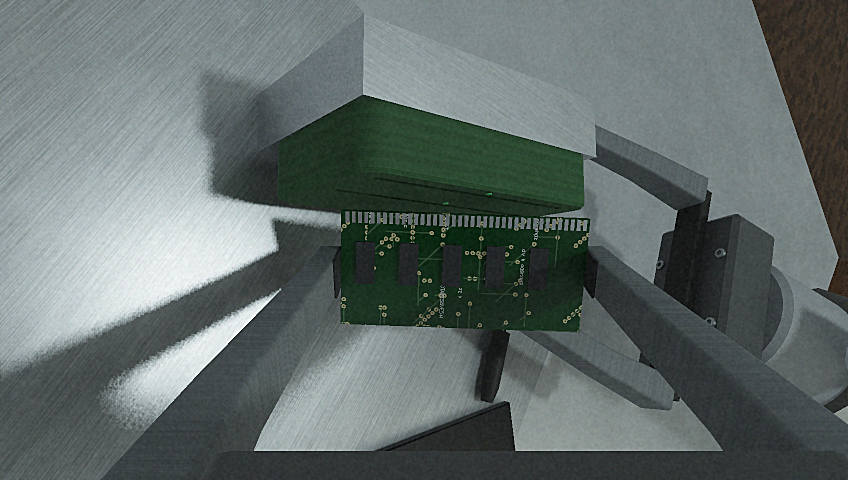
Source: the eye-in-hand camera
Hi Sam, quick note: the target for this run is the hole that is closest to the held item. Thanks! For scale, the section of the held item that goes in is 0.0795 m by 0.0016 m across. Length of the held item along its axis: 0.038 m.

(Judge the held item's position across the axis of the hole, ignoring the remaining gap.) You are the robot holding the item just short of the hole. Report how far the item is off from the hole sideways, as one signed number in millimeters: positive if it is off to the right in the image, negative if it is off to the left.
-4.5 mm
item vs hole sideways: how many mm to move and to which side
4.5 mm, right
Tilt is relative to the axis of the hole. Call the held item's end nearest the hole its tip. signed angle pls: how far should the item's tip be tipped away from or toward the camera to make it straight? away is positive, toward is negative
+18°
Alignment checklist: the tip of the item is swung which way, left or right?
right
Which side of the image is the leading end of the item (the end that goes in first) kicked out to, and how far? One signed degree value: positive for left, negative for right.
-4°
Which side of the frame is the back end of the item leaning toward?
Left
